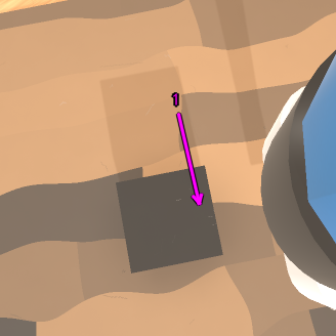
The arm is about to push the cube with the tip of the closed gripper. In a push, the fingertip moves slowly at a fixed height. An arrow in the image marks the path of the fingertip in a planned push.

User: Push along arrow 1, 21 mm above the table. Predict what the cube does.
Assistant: It slides, and turns clockwise by about 20° (seen from above).
